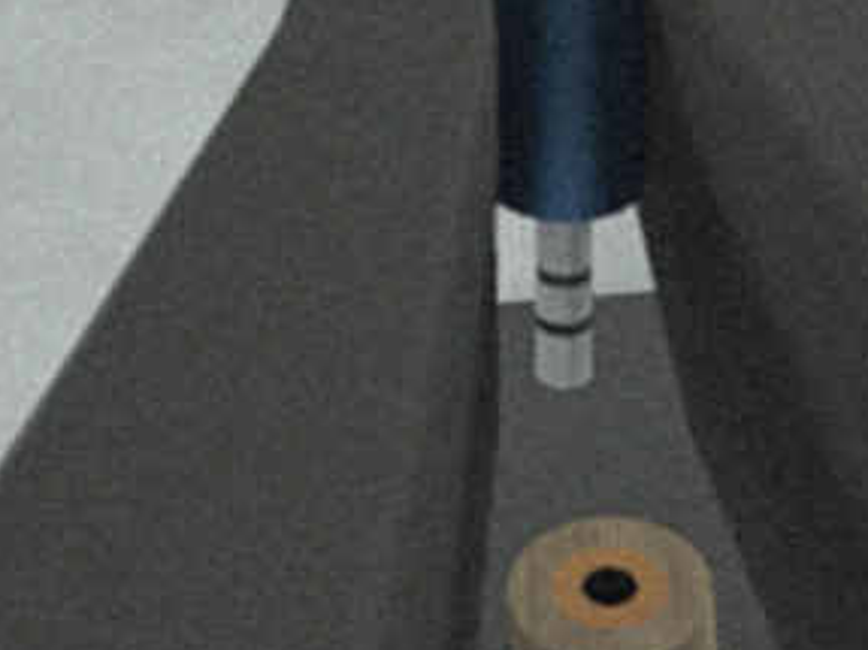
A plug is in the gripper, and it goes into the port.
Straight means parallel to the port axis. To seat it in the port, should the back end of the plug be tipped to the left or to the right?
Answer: left
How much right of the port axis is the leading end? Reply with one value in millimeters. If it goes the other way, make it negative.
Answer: -1.7
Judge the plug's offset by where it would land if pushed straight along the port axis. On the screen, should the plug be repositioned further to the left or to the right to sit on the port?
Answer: It should be repositioned further to the right.
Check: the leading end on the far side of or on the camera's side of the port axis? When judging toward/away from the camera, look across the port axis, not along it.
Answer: far side
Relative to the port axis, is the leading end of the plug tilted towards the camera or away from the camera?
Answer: towards
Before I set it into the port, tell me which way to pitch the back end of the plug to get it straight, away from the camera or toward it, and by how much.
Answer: Toward the camera by 2.5°
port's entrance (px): (609, 587)
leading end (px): (563, 378)
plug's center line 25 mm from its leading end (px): (564, 15)
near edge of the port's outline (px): (611, 608)
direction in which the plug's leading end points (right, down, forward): [0.05, 0.92, 0.38]
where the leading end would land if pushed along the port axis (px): (581, 574)
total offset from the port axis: 2.2 mm
